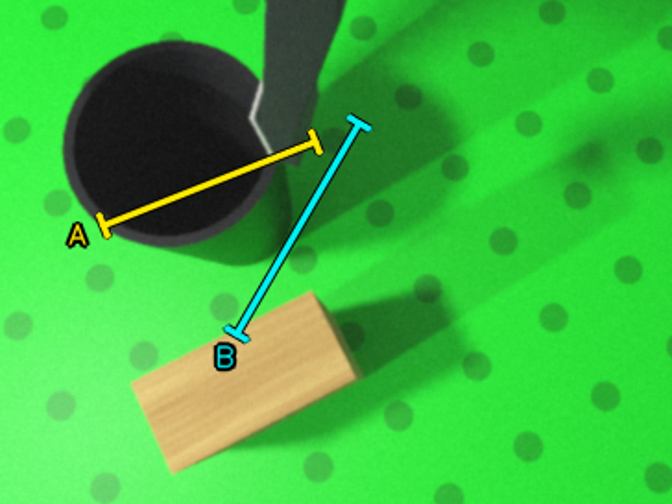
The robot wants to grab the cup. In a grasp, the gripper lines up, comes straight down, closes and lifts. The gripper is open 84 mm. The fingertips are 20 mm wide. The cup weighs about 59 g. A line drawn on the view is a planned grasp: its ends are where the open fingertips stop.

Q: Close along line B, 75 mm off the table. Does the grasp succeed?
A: No
